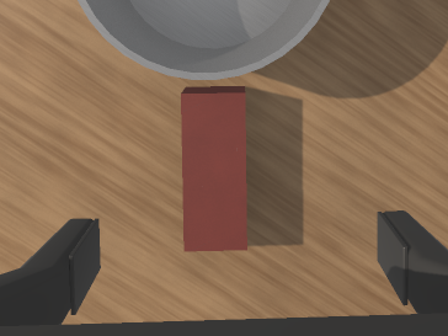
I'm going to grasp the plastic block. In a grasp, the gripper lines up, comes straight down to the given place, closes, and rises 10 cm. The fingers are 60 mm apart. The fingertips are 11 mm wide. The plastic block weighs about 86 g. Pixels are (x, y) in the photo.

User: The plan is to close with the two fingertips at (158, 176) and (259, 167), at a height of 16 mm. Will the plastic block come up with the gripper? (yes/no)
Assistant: yes
